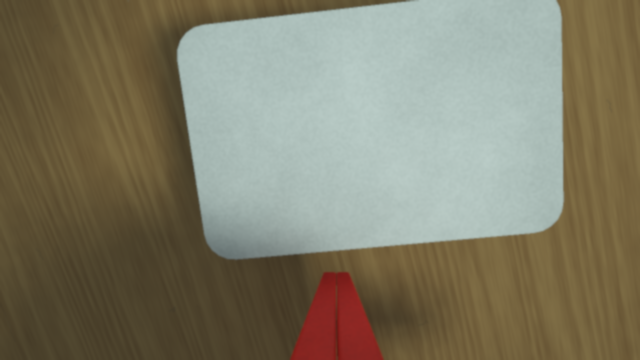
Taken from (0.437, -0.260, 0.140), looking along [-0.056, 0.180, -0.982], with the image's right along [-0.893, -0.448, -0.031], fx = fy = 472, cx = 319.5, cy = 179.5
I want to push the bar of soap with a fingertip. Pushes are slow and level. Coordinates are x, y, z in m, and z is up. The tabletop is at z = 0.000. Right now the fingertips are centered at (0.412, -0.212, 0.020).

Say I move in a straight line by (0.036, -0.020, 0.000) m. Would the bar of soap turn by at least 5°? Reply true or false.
true

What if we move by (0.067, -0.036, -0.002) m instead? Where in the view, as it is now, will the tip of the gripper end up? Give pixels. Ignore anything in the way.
(165, 59)
